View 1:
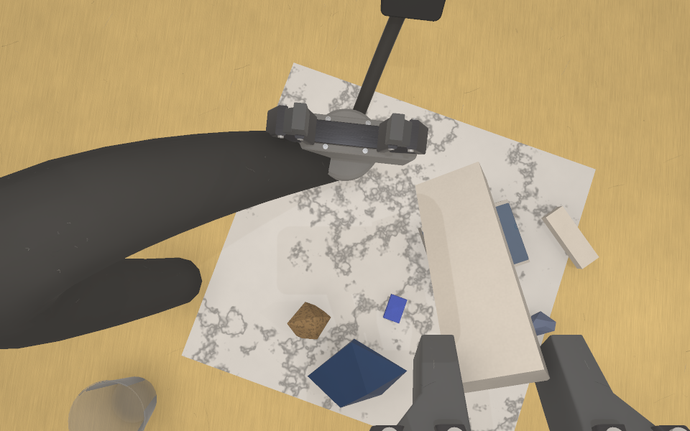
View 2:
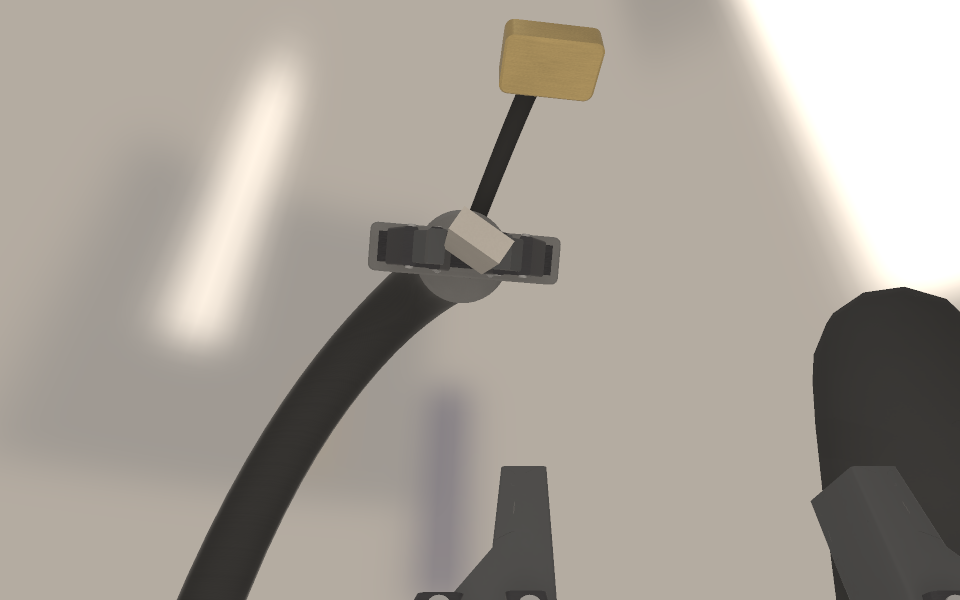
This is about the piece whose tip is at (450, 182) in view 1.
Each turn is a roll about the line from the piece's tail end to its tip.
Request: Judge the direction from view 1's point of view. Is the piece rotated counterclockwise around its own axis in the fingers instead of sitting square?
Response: yes
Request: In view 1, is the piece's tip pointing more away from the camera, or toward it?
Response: away
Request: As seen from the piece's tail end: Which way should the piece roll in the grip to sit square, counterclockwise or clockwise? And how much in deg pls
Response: 30.2° clockwise
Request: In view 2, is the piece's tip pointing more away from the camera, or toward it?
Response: toward
